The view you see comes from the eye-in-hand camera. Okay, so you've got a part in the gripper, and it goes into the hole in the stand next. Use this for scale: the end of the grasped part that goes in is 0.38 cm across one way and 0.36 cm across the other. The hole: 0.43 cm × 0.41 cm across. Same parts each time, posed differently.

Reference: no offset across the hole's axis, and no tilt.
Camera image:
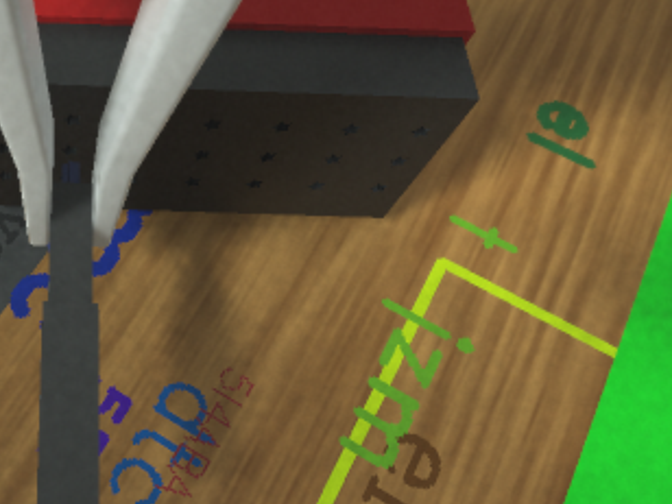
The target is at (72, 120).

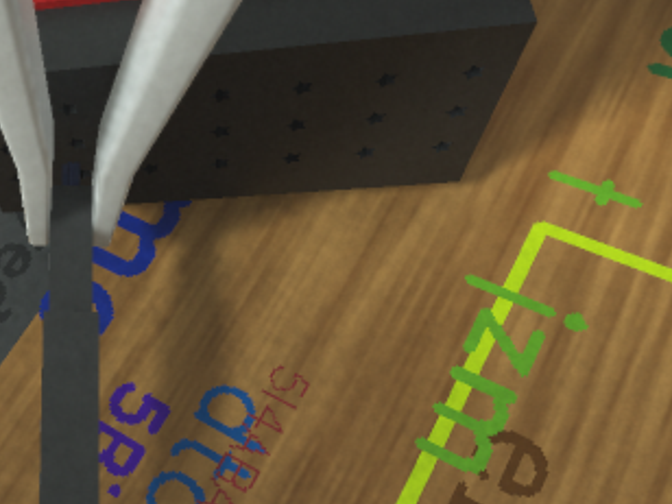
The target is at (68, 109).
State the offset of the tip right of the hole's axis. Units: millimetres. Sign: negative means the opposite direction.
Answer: 1.1
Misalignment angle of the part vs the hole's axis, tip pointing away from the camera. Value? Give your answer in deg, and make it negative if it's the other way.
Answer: -7
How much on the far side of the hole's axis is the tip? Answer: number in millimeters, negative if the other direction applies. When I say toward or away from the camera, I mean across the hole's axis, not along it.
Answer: 8.8
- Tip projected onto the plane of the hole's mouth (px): (72, 136)

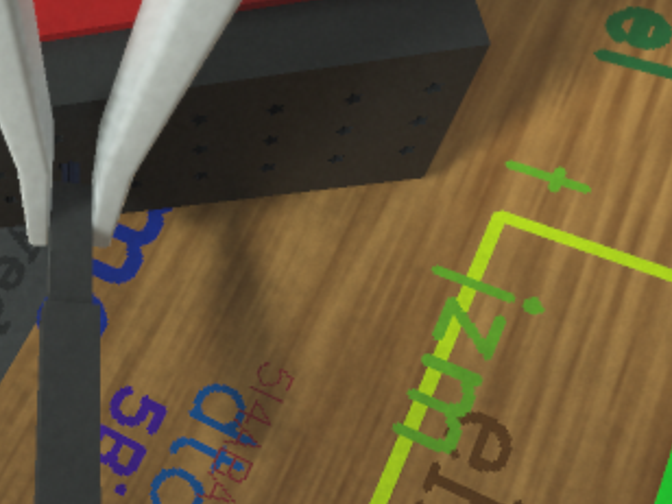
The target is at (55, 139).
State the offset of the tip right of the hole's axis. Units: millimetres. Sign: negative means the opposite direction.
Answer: 3.1
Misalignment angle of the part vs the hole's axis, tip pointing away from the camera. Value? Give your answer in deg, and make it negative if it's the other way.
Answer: 2
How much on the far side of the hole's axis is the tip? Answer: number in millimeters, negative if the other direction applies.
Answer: 0.5
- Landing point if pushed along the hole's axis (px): (70, 139)

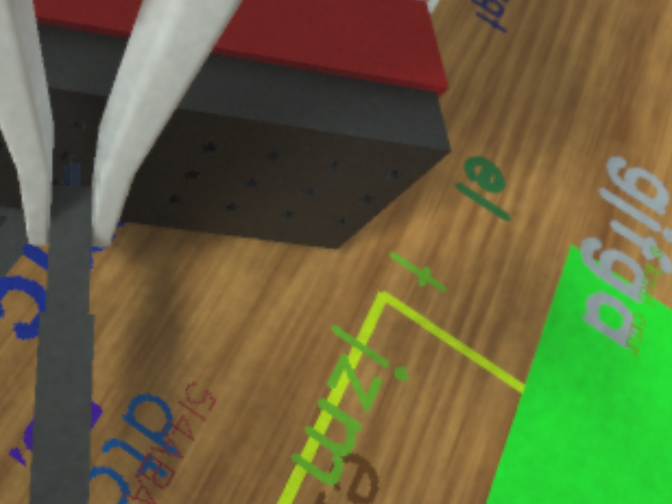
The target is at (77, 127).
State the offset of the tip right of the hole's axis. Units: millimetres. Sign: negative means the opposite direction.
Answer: -0.9
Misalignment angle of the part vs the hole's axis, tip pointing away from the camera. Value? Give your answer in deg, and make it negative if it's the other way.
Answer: -7
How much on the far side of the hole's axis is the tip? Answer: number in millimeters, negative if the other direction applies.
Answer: -1.8
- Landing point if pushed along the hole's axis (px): (73, 122)

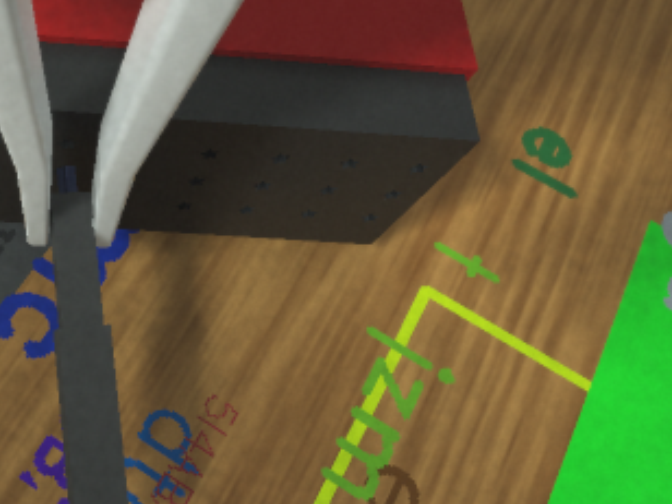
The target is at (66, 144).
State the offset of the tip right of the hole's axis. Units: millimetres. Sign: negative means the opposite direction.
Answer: 0.0
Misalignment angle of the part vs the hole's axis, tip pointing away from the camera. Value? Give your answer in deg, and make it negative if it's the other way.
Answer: -15
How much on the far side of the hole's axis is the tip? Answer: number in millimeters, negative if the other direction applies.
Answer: 0.0
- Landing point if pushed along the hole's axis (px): (66, 144)

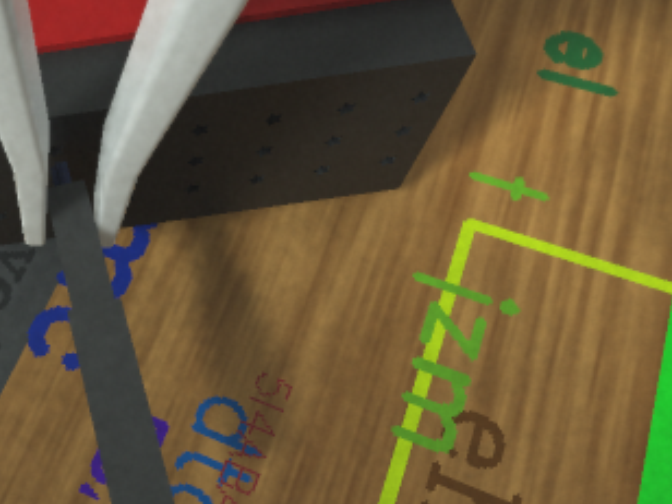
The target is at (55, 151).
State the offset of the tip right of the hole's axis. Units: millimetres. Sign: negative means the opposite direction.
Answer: 0.4
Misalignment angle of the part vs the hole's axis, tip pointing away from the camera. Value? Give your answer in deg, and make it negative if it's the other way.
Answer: -4
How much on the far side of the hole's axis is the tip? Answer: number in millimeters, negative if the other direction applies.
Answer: 1.2
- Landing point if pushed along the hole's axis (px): (57, 154)

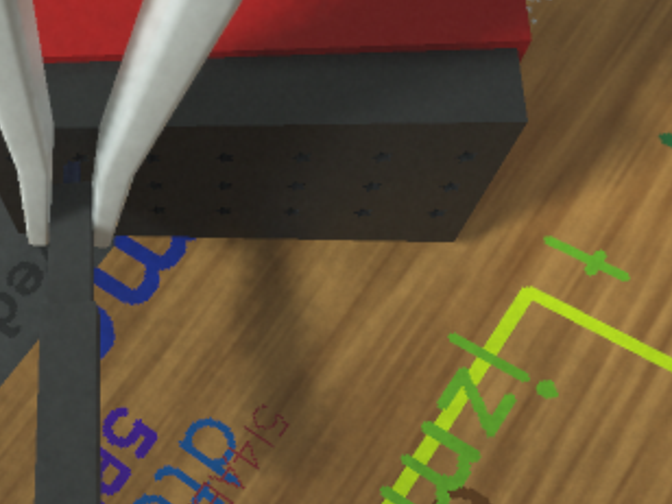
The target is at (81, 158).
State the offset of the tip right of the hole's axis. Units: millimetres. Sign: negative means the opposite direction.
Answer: -1.7
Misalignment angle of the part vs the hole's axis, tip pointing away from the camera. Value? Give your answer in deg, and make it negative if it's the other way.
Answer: 3
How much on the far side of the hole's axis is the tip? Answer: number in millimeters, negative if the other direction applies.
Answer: -3.5
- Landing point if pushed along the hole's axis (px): (74, 148)

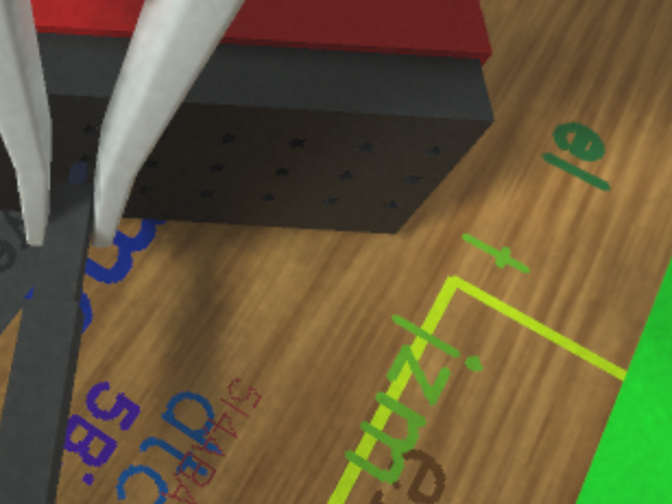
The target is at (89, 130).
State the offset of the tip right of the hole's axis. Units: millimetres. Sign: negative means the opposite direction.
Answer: -1.8
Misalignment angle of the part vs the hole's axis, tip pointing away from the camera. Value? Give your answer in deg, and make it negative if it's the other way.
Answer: 0
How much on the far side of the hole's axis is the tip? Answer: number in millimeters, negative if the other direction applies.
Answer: -3.0
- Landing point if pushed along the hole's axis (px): (82, 121)
